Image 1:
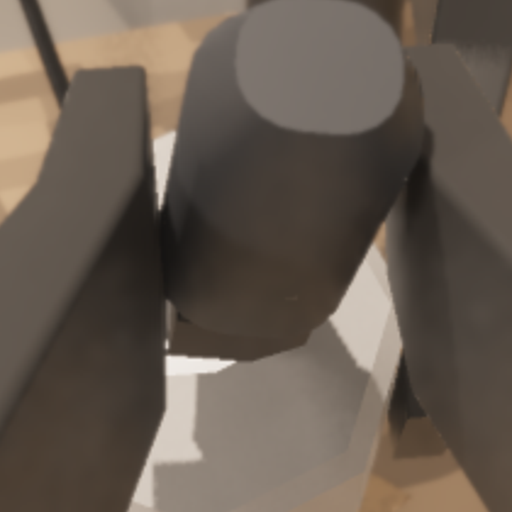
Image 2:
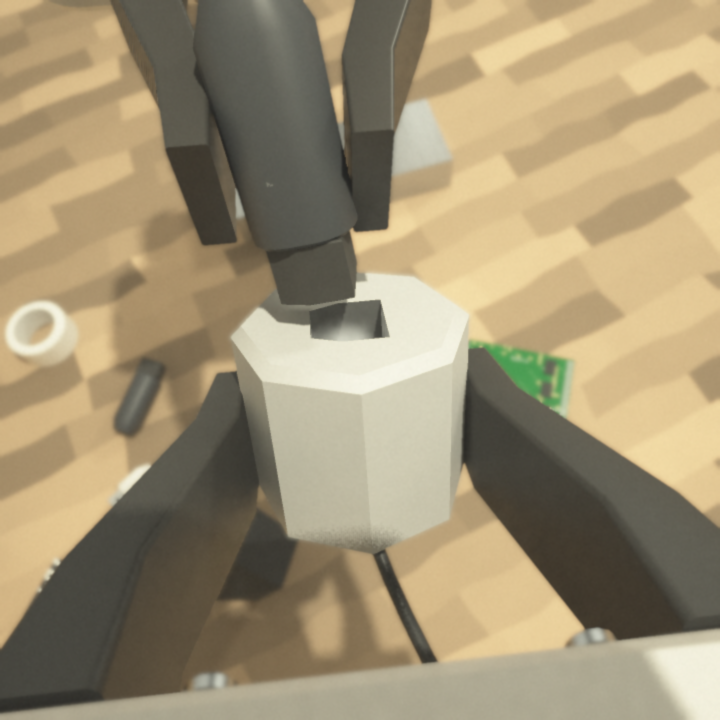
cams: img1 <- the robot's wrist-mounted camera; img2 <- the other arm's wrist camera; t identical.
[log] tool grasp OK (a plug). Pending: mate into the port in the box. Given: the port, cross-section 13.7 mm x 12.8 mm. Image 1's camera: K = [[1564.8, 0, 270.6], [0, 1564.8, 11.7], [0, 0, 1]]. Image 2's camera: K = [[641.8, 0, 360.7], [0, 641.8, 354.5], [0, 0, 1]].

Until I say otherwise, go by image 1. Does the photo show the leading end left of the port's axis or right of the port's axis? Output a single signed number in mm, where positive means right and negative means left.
4
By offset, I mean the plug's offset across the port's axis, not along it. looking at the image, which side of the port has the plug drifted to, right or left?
right
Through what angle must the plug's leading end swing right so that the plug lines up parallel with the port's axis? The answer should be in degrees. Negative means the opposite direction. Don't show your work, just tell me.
8
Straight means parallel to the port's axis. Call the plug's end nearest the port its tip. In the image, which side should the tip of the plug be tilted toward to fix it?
Right
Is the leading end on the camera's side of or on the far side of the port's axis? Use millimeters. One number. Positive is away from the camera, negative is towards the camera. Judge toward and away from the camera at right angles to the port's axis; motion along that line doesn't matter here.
-2
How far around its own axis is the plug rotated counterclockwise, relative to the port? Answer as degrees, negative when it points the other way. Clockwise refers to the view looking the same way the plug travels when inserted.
-6
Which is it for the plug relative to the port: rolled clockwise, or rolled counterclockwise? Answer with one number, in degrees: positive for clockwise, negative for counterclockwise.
6
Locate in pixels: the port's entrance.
(197, 301)
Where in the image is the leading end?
(239, 291)
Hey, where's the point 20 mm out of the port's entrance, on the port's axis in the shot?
(187, 222)
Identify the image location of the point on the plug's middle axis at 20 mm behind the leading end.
(269, 206)
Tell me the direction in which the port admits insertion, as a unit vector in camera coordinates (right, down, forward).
[0.00, 0.49, 0.87]
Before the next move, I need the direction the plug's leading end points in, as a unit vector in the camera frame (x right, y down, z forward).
[-0.14, 0.49, 0.86]
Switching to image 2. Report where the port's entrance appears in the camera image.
(347, 320)
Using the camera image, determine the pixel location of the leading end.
(320, 286)
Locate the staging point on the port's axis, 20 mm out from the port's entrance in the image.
(338, 206)
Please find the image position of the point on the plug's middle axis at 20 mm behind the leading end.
(289, 168)
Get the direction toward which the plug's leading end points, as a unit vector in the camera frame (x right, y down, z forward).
[0.20, 0.83, 0.52]
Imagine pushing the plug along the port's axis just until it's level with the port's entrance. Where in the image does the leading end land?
(323, 318)
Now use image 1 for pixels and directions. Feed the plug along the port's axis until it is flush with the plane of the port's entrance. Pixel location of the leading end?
(240, 313)
